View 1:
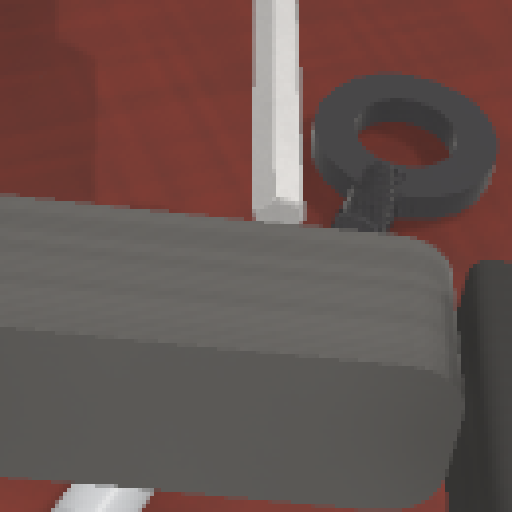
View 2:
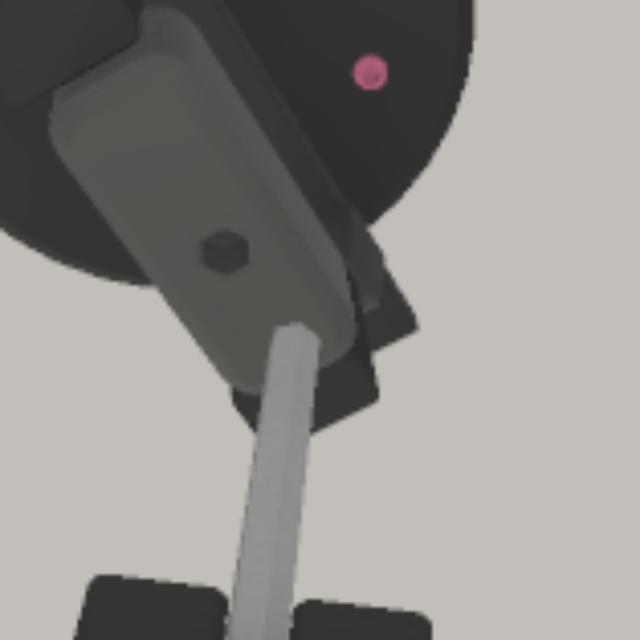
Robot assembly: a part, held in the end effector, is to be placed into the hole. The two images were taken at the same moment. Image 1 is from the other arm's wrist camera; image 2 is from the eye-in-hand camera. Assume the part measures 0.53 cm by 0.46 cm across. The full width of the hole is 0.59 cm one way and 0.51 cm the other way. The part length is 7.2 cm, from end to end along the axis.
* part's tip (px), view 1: [278, 217]
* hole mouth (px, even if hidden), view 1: [210, 278]
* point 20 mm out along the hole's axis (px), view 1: [225, 129]
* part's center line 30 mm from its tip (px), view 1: [276, 3]
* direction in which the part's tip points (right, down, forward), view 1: [0.03, 0.68, -0.73]
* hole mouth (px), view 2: [225, 254]
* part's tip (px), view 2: [294, 342]
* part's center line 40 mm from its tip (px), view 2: [259, 617]
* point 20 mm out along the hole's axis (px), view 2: [232, 356]
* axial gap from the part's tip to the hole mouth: 13.0 mm
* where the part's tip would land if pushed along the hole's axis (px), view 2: [286, 277]
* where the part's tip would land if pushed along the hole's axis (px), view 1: [273, 319]
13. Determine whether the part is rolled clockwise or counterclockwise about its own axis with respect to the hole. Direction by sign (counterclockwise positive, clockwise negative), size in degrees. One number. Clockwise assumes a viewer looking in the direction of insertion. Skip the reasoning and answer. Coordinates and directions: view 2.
-14
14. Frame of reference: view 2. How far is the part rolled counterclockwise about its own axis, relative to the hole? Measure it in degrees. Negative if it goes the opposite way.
-14
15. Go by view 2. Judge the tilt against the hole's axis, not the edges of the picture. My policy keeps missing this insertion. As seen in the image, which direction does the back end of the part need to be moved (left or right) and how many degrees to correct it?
Right, 8 degrees
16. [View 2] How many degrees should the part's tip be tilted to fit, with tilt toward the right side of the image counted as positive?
-8°
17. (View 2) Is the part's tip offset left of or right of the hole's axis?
right
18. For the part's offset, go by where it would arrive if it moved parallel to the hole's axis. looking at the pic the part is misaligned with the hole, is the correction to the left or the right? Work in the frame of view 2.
to the left
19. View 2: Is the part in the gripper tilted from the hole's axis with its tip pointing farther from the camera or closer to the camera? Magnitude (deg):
0°
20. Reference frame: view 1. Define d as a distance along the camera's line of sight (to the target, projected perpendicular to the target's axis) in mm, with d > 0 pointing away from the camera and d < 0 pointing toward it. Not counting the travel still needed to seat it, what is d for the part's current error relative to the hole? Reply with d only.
4.4
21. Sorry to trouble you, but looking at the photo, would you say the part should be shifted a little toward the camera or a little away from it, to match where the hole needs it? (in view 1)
toward
